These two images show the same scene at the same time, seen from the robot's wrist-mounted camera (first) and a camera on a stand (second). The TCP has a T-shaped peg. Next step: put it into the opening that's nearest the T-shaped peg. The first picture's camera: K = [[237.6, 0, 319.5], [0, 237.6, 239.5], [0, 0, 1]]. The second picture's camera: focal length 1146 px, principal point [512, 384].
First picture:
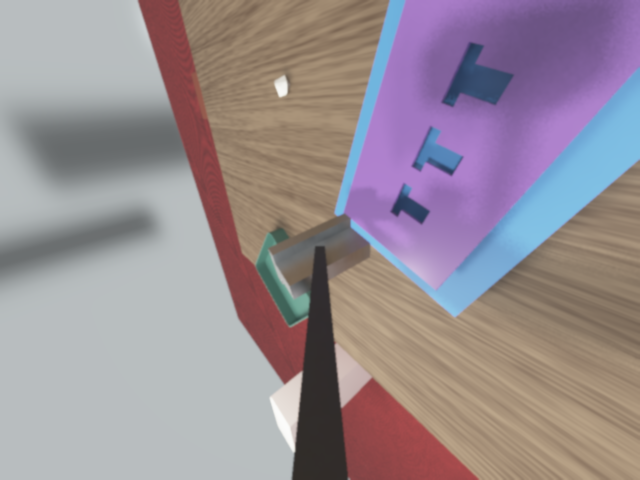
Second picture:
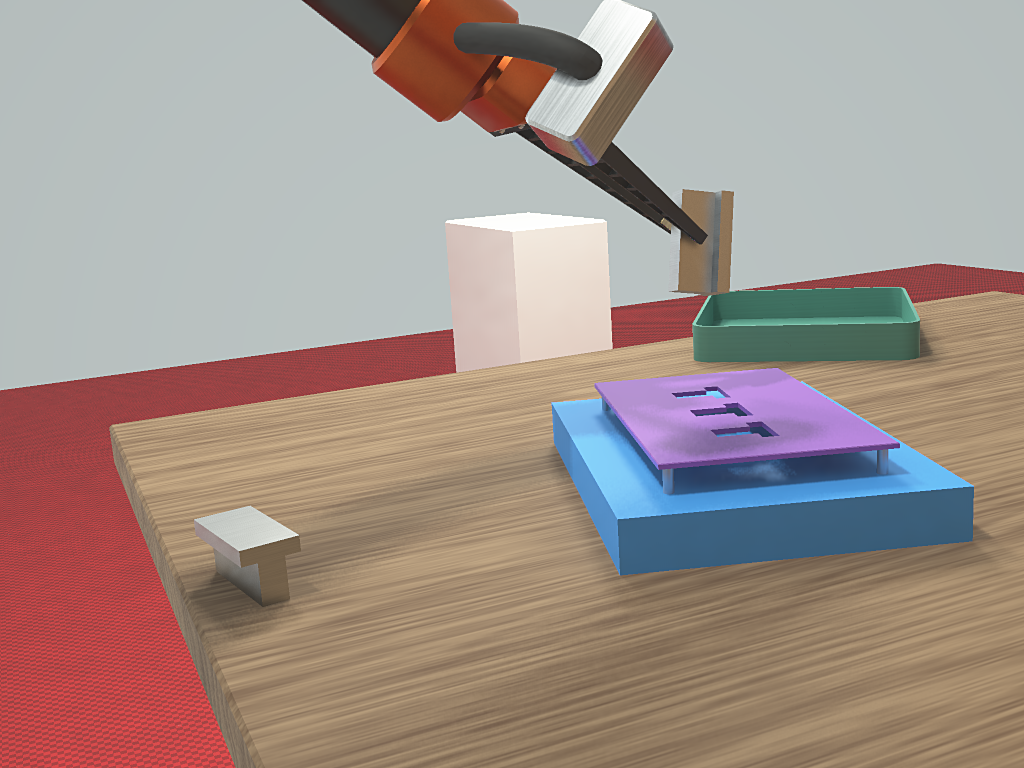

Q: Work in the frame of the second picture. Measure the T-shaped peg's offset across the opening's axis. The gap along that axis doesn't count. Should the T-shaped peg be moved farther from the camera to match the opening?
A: No
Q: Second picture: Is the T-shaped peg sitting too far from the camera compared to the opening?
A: Yes
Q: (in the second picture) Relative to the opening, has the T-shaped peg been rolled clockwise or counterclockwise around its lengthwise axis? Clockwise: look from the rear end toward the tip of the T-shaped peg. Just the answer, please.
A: counterclockwise
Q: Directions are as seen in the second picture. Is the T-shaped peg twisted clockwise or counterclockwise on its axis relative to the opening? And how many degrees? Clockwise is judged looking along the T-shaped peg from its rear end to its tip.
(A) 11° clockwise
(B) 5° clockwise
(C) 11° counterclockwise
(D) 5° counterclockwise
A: C
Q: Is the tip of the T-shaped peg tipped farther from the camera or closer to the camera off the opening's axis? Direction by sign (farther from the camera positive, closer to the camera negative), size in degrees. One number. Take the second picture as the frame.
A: -14
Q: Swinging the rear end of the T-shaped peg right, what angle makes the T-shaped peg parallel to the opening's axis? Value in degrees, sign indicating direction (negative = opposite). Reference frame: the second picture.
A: -4
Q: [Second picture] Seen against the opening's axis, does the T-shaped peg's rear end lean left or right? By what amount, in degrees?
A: right, 4°
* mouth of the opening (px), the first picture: [410, 207]
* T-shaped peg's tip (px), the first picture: [357, 238]
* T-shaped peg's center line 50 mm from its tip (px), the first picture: [287, 274]
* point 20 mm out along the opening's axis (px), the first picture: [394, 215]
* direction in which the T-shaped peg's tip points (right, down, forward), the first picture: [0.86, -0.42, 0.31]
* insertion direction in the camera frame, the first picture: [0.77, -0.36, 0.54]
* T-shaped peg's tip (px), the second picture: [695, 292]
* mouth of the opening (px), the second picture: [699, 393]
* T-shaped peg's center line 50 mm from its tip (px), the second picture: [699, 199]
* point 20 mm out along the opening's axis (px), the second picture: [698, 357]
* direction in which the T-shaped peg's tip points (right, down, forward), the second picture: [-0.04, 1.00, -0.01]
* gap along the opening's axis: 54 mm
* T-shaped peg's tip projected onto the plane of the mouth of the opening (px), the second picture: [698, 390]
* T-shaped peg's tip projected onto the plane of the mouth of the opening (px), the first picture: [405, 214]
